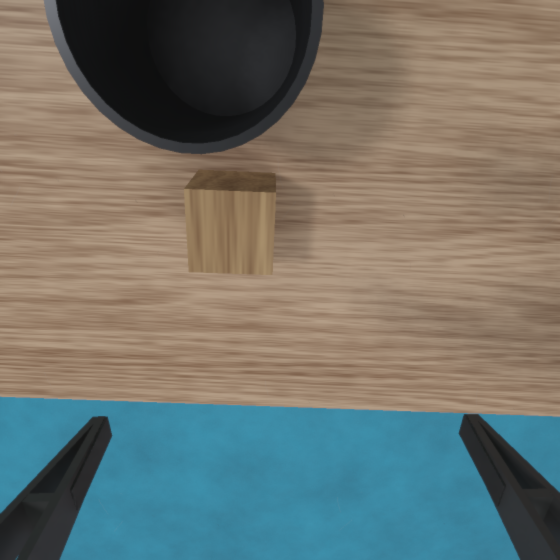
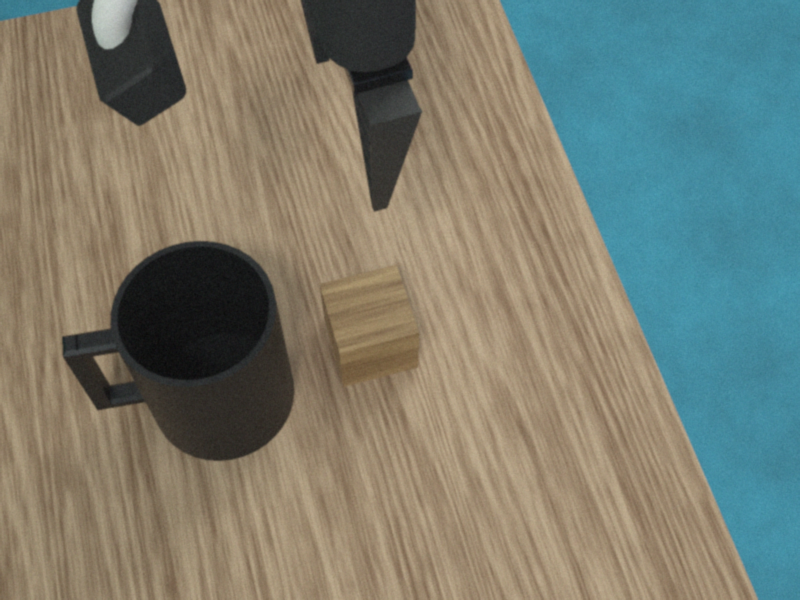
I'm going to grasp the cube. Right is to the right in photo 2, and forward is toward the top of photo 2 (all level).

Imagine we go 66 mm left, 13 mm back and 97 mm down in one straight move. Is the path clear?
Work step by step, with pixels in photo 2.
Path of the gripper's tip: (349, 130) to (235, 259)
Height above the table: 175 mm to 78 mm
After 91 mm, a finger hits the mug at (274, 301).
Answer: No.
